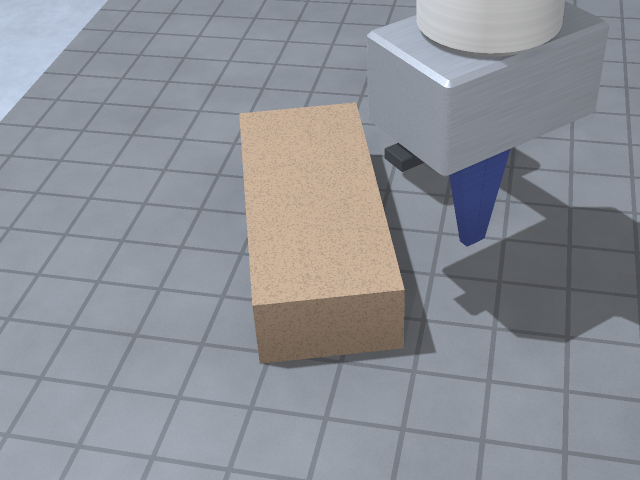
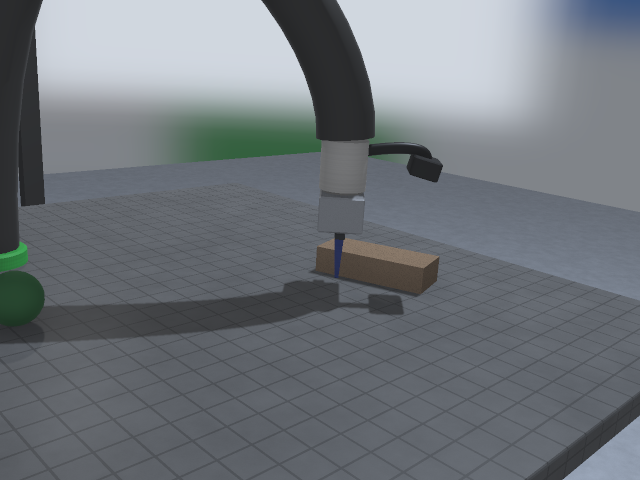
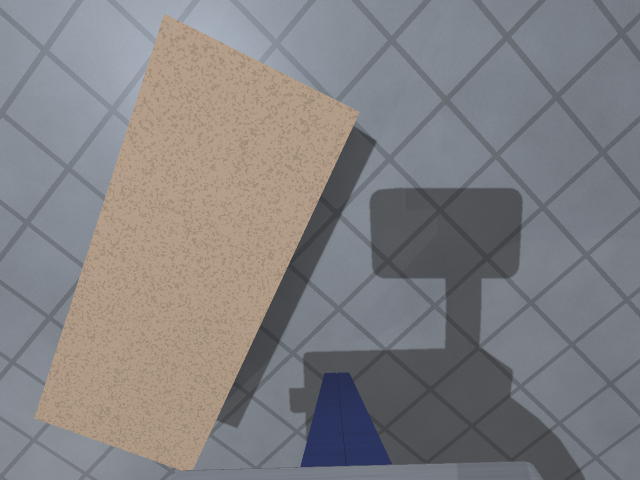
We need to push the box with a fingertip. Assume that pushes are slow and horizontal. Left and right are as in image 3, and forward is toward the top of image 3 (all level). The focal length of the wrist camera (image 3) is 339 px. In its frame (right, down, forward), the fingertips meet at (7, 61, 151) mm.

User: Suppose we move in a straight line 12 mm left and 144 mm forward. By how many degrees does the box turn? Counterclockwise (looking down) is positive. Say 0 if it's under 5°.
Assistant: 15
